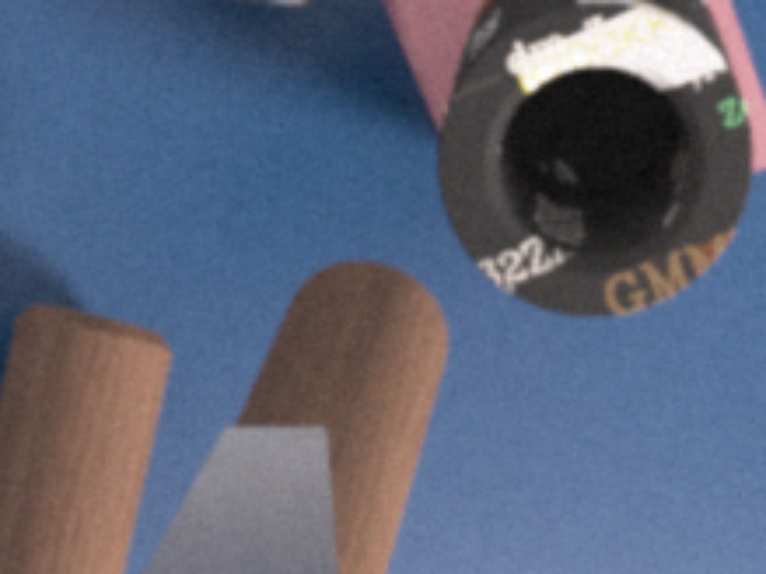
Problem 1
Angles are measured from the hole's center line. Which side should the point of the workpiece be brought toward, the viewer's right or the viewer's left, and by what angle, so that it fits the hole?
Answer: The viewer's left, 2.6°

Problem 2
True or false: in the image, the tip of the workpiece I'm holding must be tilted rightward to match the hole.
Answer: False

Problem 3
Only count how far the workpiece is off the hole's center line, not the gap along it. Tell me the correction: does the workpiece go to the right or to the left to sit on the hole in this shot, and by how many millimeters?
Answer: To the right, 25.5 millimeters

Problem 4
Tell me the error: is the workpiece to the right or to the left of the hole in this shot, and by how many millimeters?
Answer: To the left, 25.5 millimeters

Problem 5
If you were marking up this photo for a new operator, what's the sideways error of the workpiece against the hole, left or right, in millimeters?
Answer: Left, 25.5 mm

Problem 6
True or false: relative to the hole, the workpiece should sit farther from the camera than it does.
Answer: False

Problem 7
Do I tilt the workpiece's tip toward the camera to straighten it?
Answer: No.

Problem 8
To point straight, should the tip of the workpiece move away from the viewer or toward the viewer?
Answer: away

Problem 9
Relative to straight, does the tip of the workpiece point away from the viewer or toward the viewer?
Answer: toward
